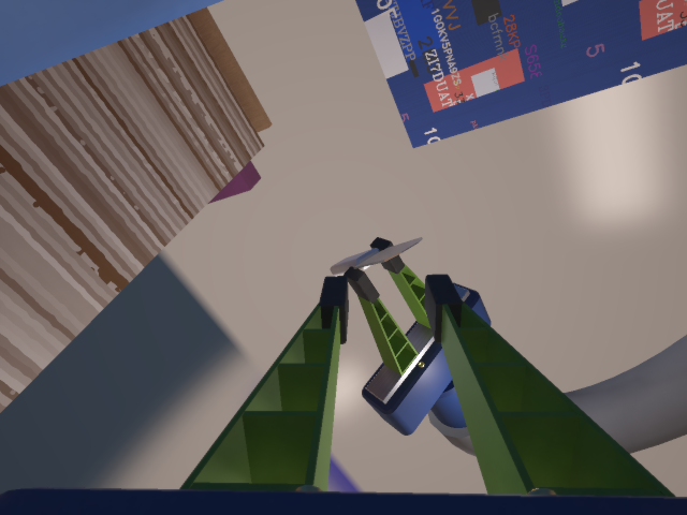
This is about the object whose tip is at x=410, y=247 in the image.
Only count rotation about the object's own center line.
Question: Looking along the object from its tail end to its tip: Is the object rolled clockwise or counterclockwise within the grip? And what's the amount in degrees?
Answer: counterclockwise, 17°
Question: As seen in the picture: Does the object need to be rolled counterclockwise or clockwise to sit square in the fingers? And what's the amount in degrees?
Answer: counterclockwise, 17°
